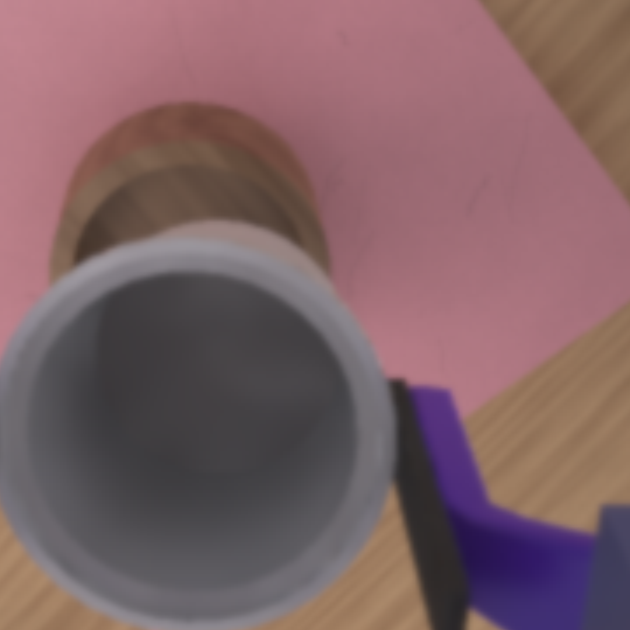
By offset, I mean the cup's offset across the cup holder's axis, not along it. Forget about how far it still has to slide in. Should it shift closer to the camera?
No
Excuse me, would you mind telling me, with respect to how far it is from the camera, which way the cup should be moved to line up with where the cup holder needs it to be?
Farther from the camera
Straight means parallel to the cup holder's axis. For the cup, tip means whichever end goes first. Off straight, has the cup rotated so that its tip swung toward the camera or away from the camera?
Away from the camera
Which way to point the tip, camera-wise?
Toward the camera.
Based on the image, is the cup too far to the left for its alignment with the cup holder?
No
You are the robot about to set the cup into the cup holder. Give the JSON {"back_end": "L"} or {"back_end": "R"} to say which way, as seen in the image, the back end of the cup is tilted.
{"back_end": "L"}
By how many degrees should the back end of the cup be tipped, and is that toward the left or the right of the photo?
5°, toward the right.
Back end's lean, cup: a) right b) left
b
